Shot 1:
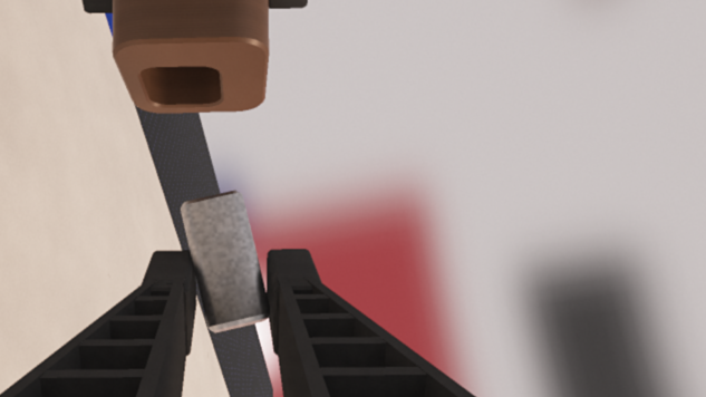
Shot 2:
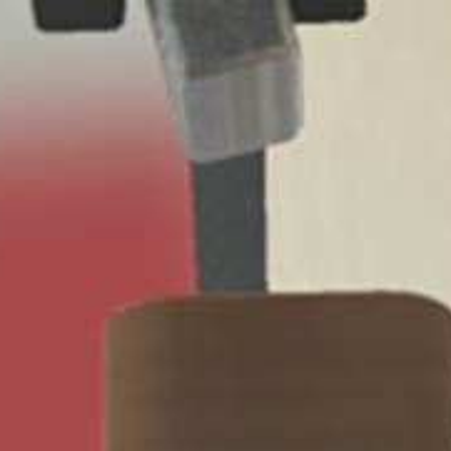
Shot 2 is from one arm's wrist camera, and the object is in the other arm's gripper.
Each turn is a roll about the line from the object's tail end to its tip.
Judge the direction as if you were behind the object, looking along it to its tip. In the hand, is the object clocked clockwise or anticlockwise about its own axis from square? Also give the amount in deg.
0 degrees
